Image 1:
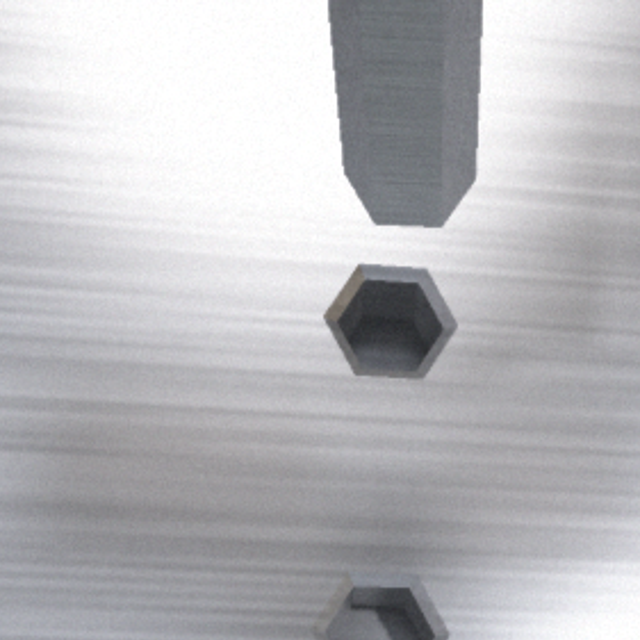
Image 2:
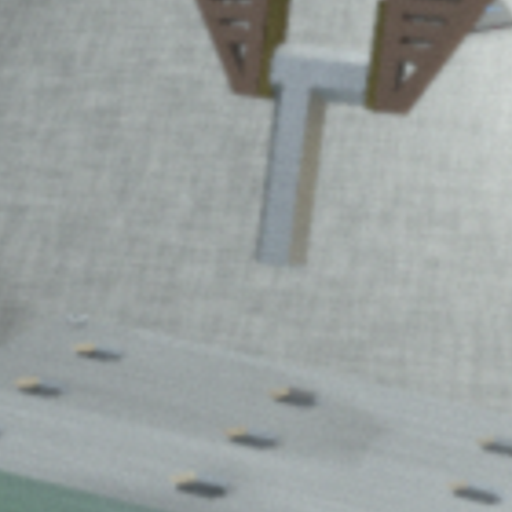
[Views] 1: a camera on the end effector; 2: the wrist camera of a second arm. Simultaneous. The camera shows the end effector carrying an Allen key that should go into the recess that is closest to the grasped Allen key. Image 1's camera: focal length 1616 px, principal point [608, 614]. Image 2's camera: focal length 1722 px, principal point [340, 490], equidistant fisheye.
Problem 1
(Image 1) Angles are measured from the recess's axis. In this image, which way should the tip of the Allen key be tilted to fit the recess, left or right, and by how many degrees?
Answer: Left, 5 degrees
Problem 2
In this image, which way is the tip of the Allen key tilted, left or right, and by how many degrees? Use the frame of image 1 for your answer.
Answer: Right, 5 degrees
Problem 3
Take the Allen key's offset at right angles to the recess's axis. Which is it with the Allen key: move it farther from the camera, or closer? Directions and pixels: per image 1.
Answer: Move it farther from the camera, 0.7 mm.
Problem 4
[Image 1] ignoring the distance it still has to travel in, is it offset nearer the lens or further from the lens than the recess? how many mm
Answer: nearer the lens, 0.7 mm
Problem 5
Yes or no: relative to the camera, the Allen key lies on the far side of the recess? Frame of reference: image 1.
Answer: No
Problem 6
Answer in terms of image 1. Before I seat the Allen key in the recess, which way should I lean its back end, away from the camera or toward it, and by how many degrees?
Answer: Toward the camera, by 9 degrees.
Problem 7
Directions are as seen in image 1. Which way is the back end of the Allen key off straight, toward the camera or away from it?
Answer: Away from the camera, by 9°.
